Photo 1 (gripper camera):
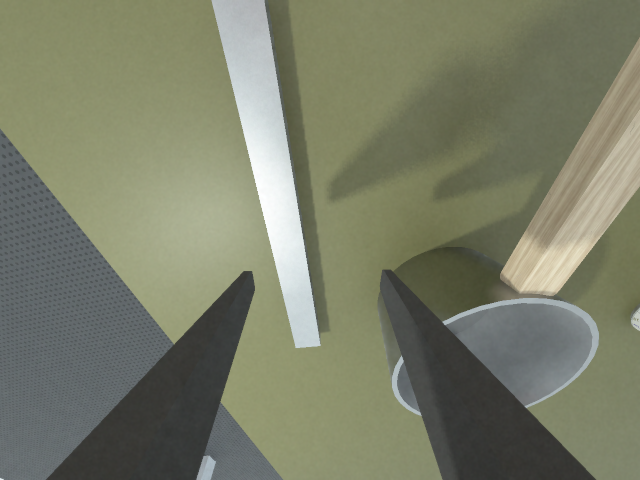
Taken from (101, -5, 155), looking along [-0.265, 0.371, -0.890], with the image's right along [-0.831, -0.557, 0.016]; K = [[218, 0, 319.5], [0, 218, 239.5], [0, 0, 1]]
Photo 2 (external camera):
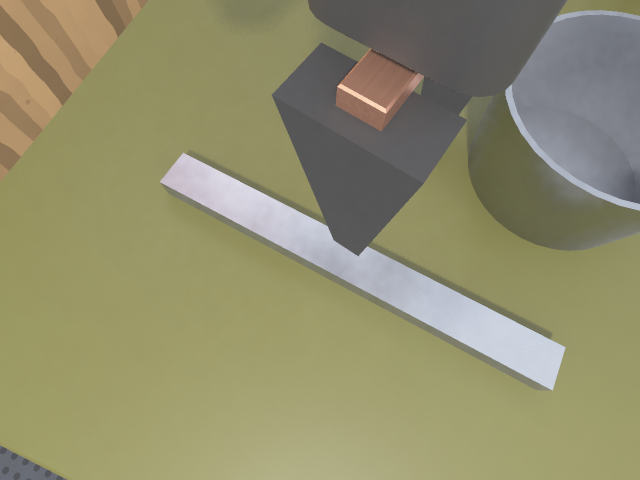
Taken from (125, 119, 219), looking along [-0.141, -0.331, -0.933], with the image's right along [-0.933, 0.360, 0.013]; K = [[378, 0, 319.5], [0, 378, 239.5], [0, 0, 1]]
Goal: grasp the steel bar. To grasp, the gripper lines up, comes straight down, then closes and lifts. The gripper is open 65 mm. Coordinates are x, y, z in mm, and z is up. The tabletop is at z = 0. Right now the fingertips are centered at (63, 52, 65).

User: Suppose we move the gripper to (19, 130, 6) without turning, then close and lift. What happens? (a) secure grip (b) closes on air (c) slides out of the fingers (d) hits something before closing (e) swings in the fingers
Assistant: e

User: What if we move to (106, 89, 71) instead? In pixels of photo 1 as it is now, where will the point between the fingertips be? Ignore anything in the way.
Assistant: (203, 298)

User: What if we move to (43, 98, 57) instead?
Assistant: (303, 331)

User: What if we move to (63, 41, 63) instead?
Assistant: (328, 262)

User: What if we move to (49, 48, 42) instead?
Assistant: (339, 261)

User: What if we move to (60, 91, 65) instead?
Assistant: (283, 326)

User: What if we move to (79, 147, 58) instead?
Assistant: (220, 356)

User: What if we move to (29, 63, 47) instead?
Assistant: (351, 296)
